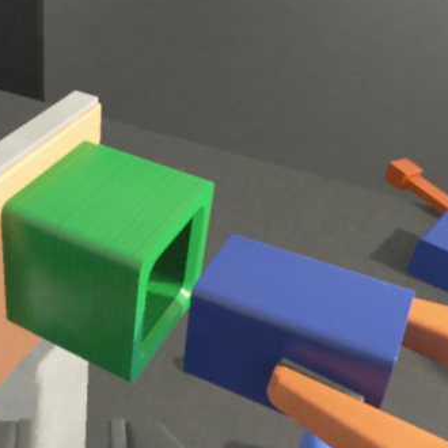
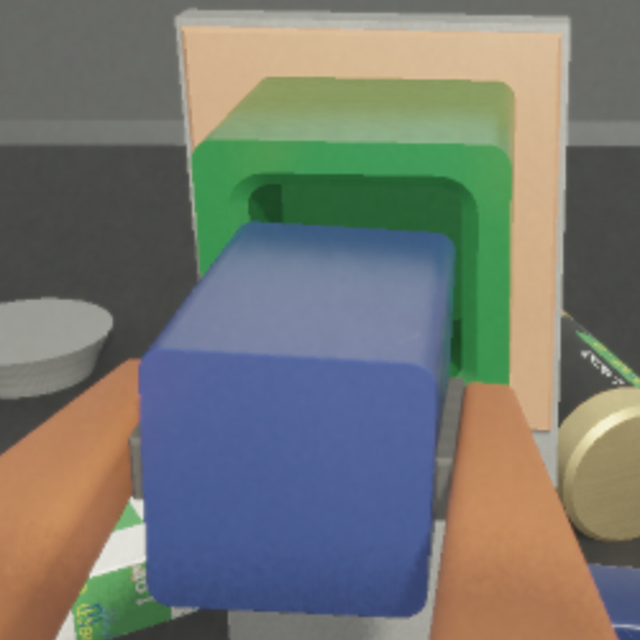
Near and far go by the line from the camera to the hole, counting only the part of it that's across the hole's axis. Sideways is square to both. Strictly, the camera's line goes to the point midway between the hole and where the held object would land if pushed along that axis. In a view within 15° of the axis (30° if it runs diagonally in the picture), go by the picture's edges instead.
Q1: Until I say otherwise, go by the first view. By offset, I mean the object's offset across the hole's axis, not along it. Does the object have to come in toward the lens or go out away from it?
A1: in

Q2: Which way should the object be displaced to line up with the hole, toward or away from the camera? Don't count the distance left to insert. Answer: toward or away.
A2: toward

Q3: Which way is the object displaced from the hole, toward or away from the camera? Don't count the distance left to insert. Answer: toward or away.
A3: away

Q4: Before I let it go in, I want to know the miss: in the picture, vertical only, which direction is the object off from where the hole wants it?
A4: Down

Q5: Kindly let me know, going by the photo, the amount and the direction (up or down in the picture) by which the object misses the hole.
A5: Down, 1 mm

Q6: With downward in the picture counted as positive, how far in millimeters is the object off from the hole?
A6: +1 mm

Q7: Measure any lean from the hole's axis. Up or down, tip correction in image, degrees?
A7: Up 3°

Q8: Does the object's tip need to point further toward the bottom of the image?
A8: No
